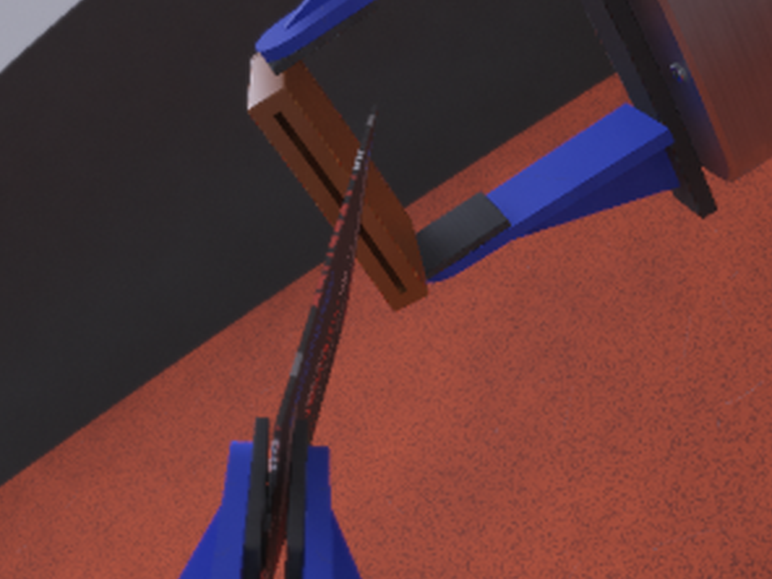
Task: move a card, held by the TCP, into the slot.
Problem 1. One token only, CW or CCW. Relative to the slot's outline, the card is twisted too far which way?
CW
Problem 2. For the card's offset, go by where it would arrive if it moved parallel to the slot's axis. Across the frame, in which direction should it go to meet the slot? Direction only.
left
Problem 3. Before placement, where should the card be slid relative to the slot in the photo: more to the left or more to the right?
It should be slid more to the left.
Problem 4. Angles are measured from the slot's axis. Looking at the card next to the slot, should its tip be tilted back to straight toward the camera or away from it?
Its tip should be tilted back away from the camera.
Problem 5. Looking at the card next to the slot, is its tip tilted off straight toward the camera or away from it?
Its tip is tilted off toward the camera.
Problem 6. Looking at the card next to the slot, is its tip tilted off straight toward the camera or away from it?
Its tip is tilted off toward the camera.
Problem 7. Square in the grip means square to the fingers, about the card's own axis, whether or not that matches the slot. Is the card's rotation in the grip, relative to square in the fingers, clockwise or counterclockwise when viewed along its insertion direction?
Clockwise
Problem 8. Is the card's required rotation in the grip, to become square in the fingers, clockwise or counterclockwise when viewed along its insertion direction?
Counterclockwise
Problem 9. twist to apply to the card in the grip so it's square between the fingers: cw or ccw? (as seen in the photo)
ccw
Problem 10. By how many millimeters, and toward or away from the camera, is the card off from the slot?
6 mm toward the camera.
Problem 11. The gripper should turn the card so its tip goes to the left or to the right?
So the tip goes to the left.
